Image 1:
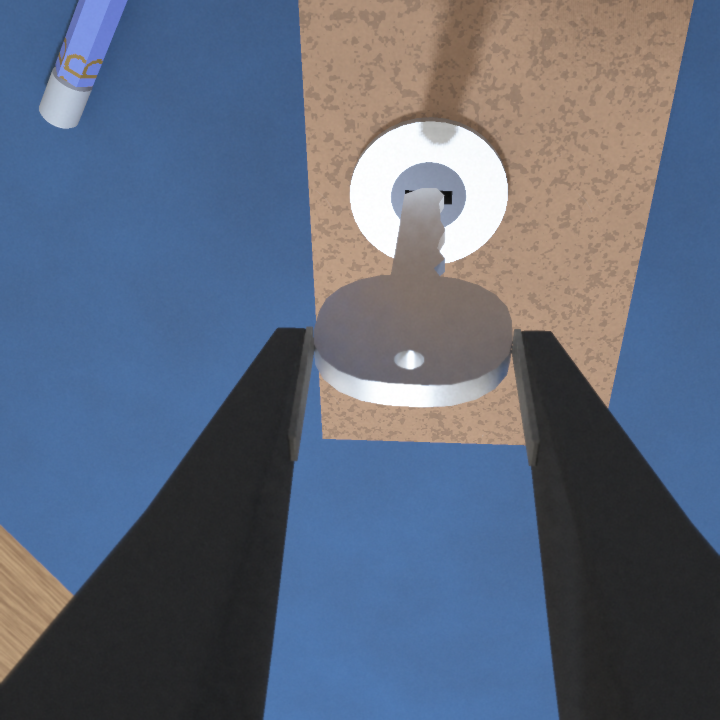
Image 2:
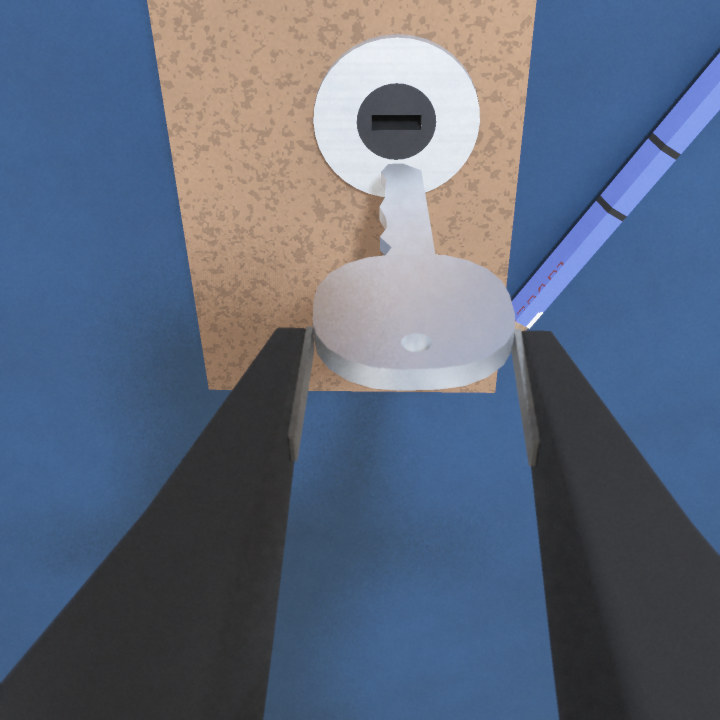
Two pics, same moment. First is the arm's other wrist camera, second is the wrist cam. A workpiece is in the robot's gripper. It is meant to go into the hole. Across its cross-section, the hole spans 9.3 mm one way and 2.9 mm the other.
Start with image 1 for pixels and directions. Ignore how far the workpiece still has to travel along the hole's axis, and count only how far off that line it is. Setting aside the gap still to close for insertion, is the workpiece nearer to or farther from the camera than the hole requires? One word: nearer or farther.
nearer
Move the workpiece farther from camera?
Yes
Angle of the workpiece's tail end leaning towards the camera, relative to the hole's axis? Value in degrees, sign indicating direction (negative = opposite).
1
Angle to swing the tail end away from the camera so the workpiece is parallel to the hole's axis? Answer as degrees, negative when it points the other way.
1
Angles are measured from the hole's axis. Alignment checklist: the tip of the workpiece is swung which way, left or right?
right
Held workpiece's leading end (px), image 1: [429, 194]
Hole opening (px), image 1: [428, 197]
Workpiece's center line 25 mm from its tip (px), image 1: [421, 262]
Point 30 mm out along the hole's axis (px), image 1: [428, 277]
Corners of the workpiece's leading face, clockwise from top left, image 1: [422, 187], [437, 188], [436, 200], [422, 200]
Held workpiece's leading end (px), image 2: [395, 170]
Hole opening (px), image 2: [396, 122]
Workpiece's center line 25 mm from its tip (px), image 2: [403, 240]
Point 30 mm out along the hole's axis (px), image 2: [396, 196]
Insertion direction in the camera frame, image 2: [0.04, -0.61, 0.79]
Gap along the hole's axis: 0.0092 m
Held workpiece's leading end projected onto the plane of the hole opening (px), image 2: [395, 148]
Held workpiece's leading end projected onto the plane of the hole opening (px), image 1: [429, 172]
